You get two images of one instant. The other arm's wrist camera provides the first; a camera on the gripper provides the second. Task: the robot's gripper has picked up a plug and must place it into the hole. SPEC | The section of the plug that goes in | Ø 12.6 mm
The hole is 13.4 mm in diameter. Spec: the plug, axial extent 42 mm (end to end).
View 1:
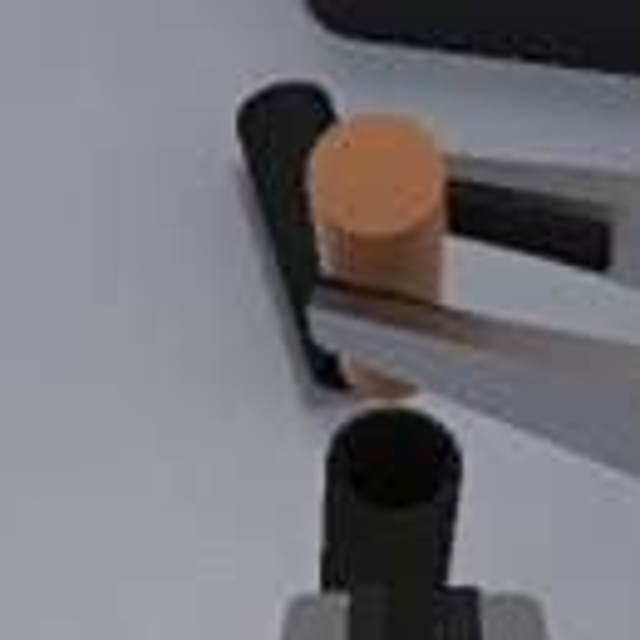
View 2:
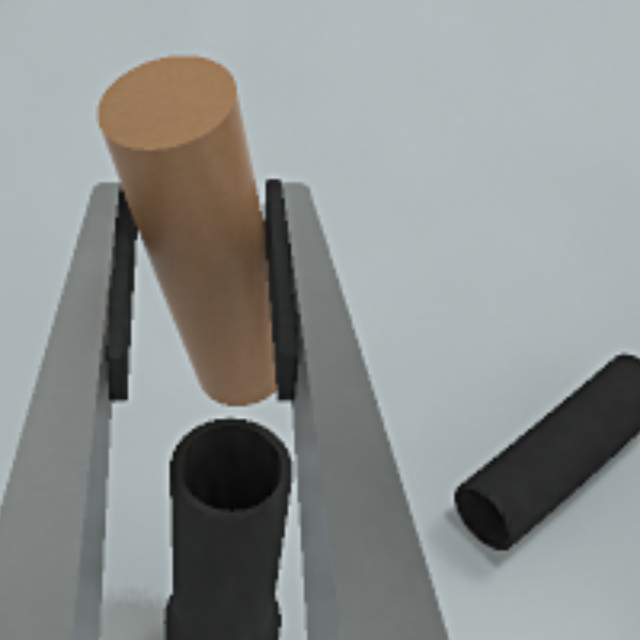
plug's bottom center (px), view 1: [389, 355]
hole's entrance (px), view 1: [394, 462]
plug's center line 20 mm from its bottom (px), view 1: [383, 276]
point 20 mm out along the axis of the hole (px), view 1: [403, 366]
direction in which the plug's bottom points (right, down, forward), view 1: [0.03, 0.34, 0.94]
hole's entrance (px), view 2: [231, 467]
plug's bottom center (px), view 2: [242, 368]
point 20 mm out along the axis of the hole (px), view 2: [236, 380]
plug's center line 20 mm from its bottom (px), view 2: [211, 259]
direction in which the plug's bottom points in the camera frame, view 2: [0.20, 0.72, 0.67]
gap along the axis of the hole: 19.8 mm
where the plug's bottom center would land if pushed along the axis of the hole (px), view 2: [237, 455]
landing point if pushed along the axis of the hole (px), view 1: [382, 451]
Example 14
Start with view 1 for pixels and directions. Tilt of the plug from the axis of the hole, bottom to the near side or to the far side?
far side
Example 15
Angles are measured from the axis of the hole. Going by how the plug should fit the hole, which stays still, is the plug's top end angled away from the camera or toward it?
The top end is angled 11 degrees toward the camera.
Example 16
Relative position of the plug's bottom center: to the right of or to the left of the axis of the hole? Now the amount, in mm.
1.6 mm left
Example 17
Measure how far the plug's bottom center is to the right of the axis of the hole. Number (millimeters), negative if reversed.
-1.6
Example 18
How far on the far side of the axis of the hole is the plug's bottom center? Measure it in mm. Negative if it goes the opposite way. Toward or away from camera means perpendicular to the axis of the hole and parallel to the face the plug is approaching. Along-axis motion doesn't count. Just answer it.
+1.4
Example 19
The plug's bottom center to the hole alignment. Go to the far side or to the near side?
near side
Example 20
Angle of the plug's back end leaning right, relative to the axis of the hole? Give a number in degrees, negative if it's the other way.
-4
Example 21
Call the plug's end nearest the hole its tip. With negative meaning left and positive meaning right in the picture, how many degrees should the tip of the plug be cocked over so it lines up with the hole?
-4°
